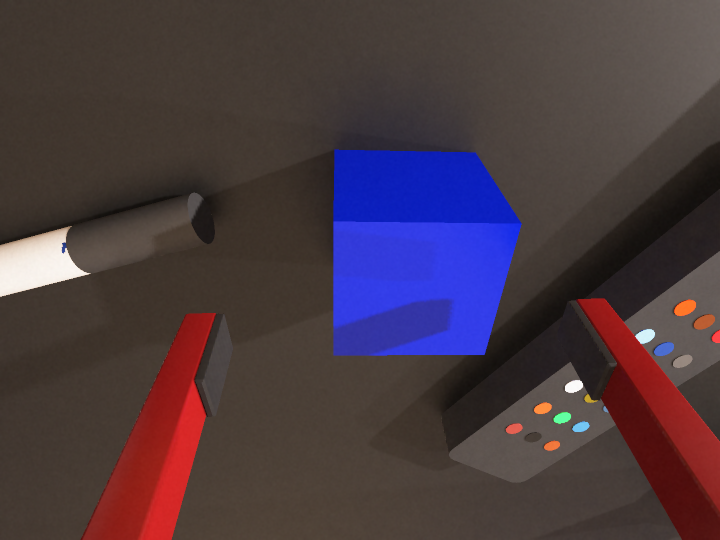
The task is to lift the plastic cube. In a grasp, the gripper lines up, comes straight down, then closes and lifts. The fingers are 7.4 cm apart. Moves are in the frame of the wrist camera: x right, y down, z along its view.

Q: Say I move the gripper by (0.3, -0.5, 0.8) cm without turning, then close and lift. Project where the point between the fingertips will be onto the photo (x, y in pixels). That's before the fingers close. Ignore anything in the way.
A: (408, 298)

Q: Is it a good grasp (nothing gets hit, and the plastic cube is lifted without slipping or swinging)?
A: No
